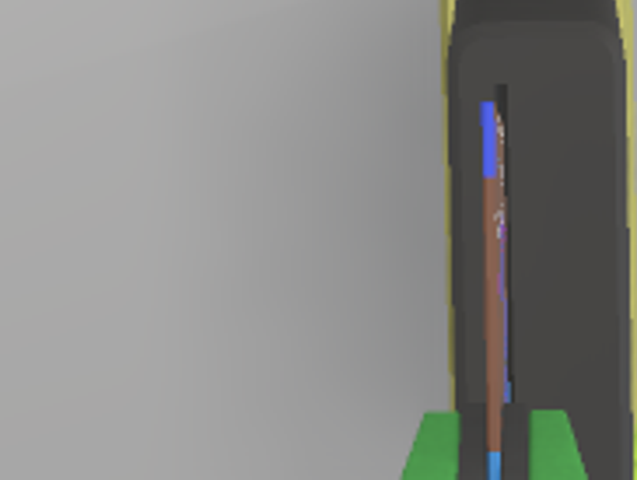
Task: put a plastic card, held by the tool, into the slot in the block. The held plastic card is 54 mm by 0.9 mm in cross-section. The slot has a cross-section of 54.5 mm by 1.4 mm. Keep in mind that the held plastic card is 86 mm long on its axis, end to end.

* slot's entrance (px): (506, 307)
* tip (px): (504, 378)
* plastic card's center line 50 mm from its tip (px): (499, 434)
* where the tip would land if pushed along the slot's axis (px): (506, 307)
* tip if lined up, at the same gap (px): (504, 377)

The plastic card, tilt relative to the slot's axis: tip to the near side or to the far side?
far side

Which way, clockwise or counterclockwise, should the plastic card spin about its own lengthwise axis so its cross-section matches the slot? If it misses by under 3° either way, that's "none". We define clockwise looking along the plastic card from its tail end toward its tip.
none

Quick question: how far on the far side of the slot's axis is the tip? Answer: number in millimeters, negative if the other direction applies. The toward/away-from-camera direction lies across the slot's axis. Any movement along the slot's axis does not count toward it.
0.0
